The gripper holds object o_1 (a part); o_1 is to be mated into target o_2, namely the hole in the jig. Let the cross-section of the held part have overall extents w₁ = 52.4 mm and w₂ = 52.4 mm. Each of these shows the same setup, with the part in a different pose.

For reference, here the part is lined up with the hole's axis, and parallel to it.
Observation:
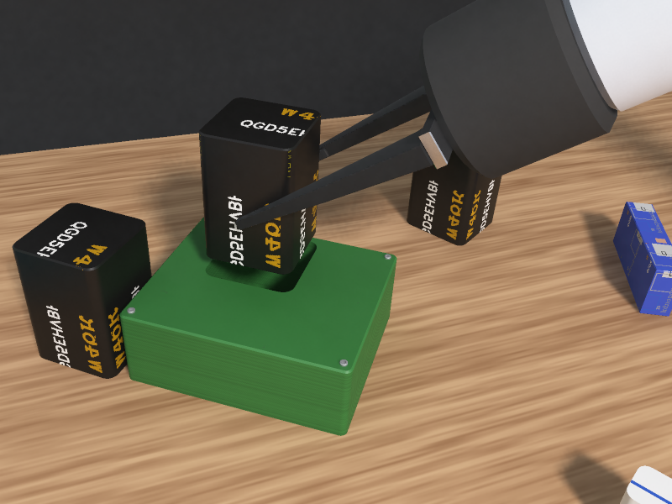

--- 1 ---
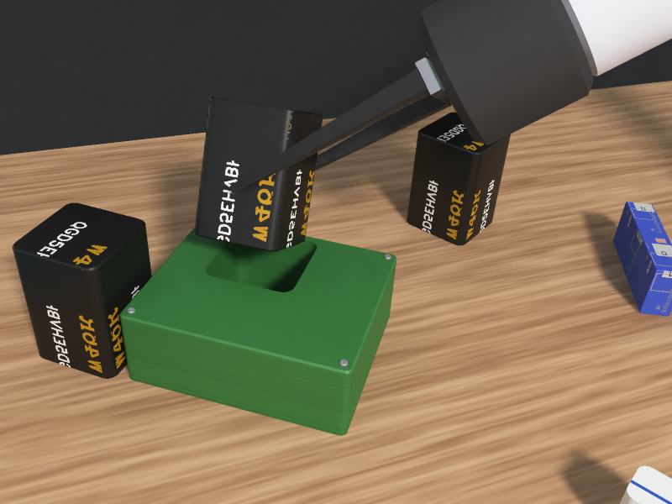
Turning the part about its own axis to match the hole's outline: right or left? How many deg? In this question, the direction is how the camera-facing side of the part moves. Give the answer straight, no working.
4.0° right
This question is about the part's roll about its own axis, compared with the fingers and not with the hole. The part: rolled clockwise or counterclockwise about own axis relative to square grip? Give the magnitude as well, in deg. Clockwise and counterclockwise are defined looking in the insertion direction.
0.9° clockwise
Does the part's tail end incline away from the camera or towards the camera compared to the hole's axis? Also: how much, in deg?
23.9° away
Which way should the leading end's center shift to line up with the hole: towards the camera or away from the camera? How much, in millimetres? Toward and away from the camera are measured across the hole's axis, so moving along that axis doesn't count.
2.8 mm towards
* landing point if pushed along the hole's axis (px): (251, 255)
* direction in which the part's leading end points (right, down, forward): [-0.15, 0.97, 0.18]

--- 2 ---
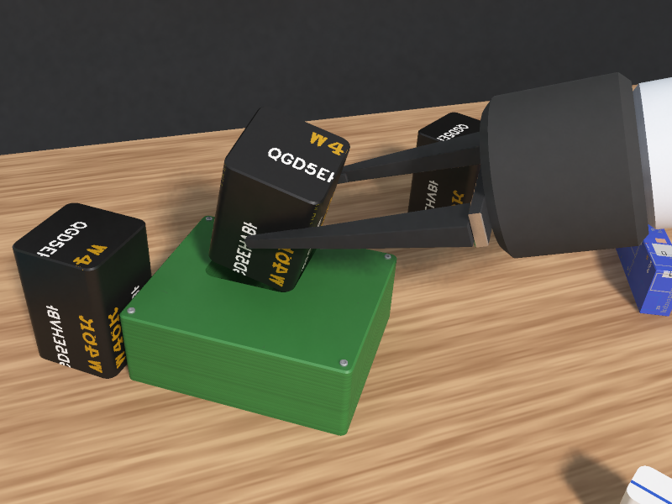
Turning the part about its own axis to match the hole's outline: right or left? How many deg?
0.0°
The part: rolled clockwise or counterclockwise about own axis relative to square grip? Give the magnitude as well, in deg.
1.8° counterclockwise
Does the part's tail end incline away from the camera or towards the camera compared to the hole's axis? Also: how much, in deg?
17.9° towards
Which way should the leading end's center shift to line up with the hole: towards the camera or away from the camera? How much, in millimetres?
3.2 mm away
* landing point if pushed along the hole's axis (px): (265, 261)
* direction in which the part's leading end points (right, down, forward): [-0.24, 0.59, 0.77]

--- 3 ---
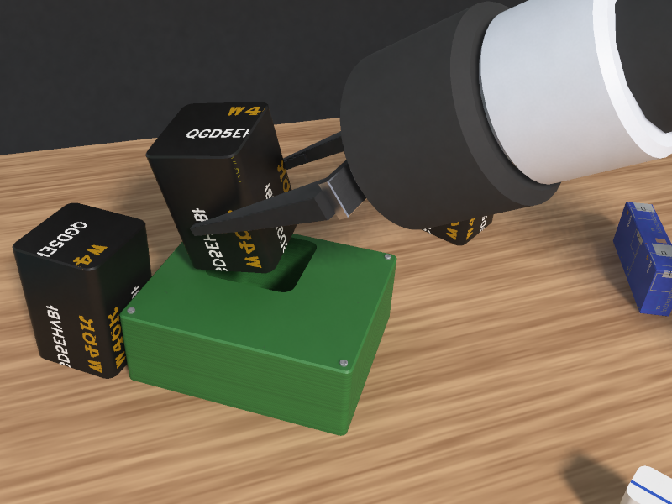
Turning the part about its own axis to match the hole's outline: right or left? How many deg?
0.1° right
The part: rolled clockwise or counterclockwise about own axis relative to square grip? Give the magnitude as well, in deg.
16.5° counterclockwise
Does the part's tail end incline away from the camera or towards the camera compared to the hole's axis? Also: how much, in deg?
4.2° towards
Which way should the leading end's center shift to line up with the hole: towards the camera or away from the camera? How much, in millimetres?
1.5 mm away
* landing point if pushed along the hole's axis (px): (247, 259)
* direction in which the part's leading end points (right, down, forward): [0.18, 0.75, 0.64]

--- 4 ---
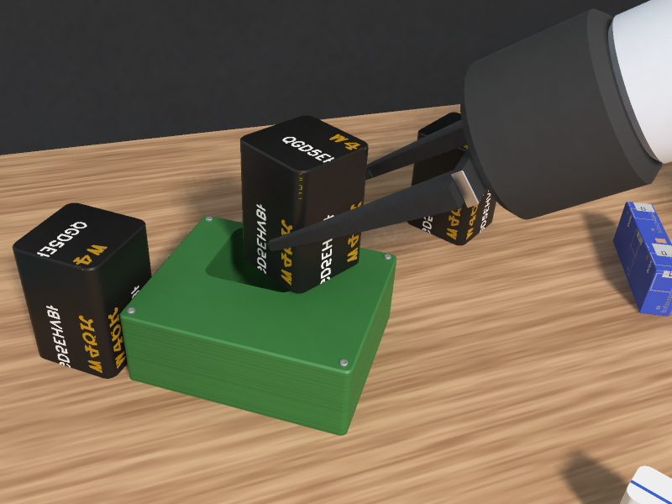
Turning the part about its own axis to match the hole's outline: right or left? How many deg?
29.1° right
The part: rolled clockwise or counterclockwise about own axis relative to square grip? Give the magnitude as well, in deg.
22.0° clockwise
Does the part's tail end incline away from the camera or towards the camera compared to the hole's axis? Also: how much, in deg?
0.4° away
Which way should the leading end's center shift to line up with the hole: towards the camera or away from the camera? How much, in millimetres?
1.9 mm away
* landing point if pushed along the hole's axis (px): (301, 260)
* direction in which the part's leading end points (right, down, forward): [-0.05, 0.82, 0.57]

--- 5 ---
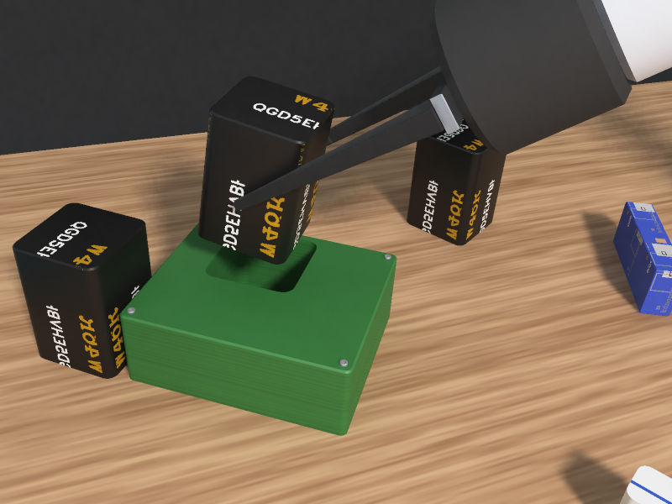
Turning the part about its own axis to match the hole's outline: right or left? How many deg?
0.2° right
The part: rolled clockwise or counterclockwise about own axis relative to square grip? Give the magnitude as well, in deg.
0.9° counterclockwise
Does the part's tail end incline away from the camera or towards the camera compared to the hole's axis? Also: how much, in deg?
4.2° towards
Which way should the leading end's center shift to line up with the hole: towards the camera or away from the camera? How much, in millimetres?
3.5 mm away
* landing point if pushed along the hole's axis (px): (256, 261)
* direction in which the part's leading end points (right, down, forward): [-0.20, 0.77, 0.61]

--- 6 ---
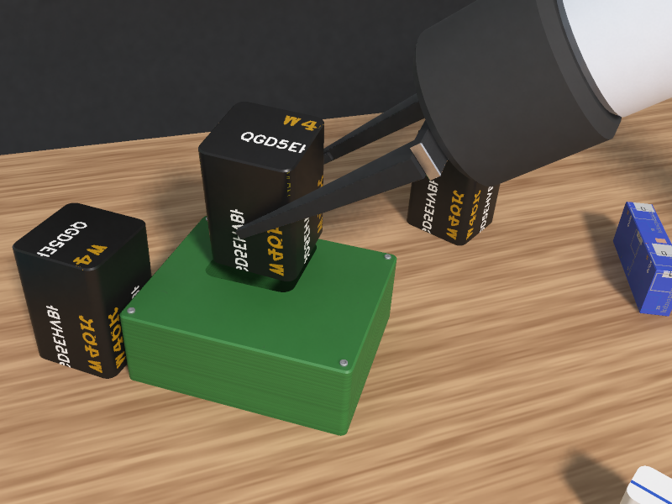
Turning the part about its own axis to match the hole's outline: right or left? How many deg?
2.6° right
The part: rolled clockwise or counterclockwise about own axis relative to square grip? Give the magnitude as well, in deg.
0.0°
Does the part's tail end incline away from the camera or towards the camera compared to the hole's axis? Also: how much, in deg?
8.1° towards
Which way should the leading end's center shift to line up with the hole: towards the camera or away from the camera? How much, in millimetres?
0.6 mm towards
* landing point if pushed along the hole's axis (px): (268, 257)
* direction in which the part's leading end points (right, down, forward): [-0.02, 0.73, 0.69]

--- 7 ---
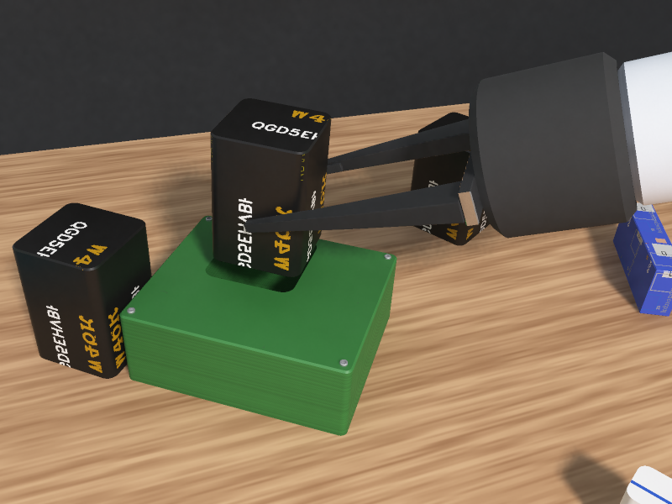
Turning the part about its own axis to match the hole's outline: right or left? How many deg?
1.7° left
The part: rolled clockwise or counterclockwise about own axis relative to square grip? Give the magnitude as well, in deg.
1.7° counterclockwise
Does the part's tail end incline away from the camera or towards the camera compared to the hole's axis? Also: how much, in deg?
0.6° towards
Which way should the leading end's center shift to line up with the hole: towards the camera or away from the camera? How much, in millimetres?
2.9 mm away
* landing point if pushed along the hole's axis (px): (268, 260)
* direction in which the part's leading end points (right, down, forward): [-0.08, 0.81, 0.58]
